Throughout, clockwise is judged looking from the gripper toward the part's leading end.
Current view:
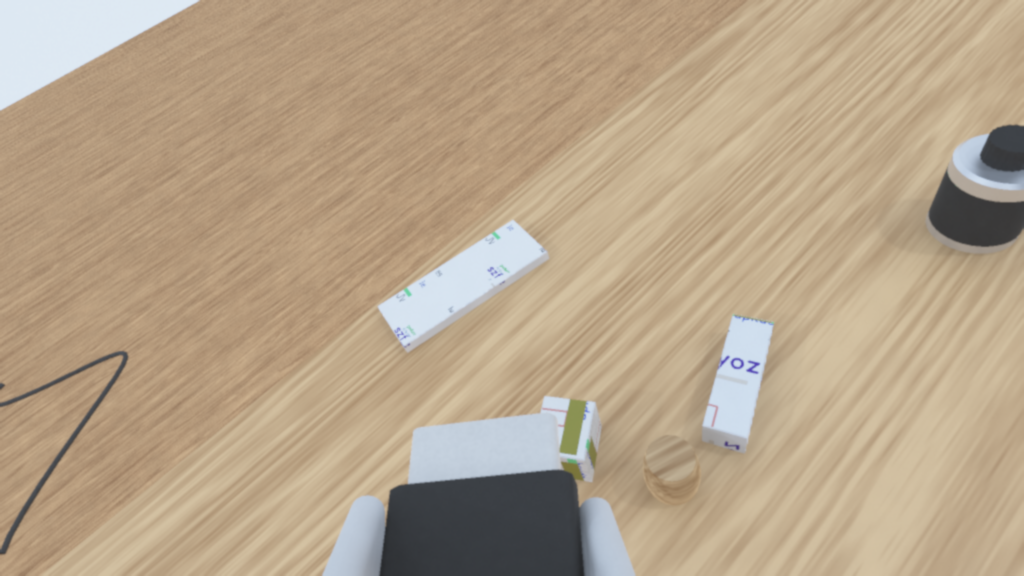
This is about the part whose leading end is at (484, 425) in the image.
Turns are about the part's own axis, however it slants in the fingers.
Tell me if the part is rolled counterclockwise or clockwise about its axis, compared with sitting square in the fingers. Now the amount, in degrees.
16.5° counterclockwise
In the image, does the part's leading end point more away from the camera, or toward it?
away
